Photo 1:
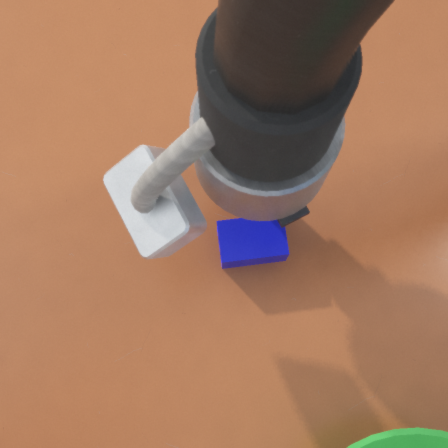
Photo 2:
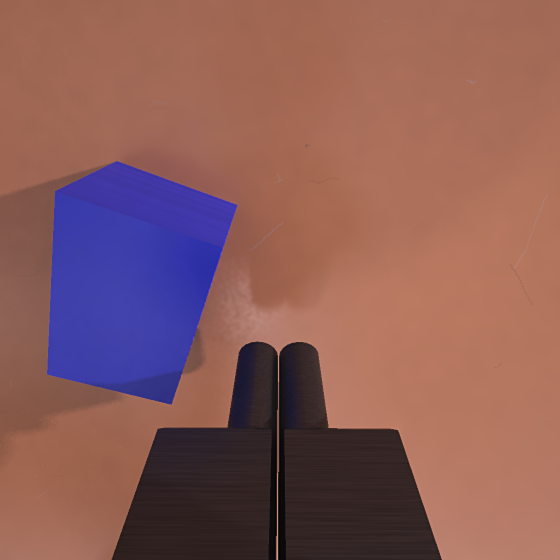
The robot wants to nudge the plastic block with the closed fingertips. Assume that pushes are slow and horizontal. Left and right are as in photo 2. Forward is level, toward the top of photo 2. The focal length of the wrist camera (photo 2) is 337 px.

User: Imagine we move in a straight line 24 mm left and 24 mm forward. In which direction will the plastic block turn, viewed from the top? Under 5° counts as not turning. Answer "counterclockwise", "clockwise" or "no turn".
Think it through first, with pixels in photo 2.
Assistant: The push goes from (278, 368) to (167, 288).
In photo 2, it goes mostly left.
The center of mass is at (145, 287). Projected to the push's height, it's at (135, 301).
The push's line passes above the center of mass.
Pushing left, above the center of mass, turns it counterclockwise.
Answer: counterclockwise
